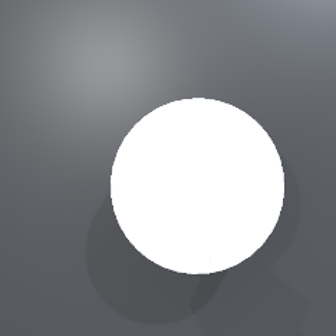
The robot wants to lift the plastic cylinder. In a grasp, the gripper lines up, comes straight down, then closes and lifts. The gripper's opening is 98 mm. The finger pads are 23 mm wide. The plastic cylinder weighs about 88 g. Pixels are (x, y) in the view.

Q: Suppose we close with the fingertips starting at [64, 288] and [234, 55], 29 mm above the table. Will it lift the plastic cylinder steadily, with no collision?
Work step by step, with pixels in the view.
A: Way in: clear.
The fingers overlap it by 11 mm from their tips.
Width at the pads: 54 mm
Once gripped, the pads press on it about 10° from head-on.
Weight: about 88 g
Center of mass: [197, 180], 15 mm horizontally from the middle of where it's gripped
The pads can hold that.
Answer: Yes
